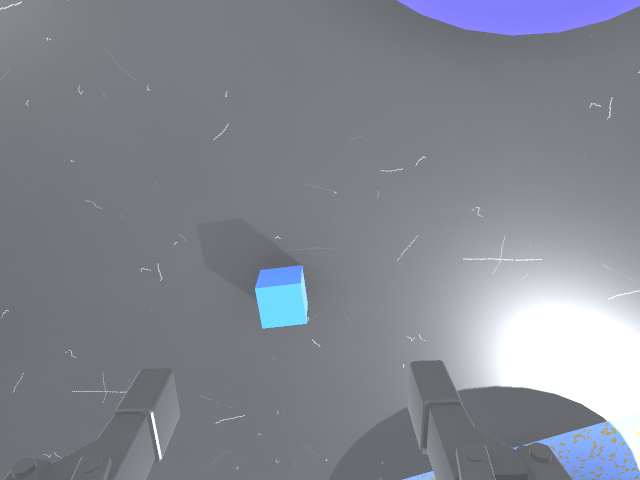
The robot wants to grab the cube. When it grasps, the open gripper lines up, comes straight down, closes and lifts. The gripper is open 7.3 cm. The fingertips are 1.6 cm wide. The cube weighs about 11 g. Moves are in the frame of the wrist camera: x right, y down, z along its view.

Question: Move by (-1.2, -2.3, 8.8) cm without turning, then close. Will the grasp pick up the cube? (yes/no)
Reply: yes

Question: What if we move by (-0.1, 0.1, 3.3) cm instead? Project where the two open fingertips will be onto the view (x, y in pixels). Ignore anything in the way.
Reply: (203, 365) and (389, 359)

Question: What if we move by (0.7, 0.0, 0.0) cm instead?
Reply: (200, 392) and (431, 385)

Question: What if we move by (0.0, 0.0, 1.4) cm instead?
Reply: (191, 378) and (401, 372)
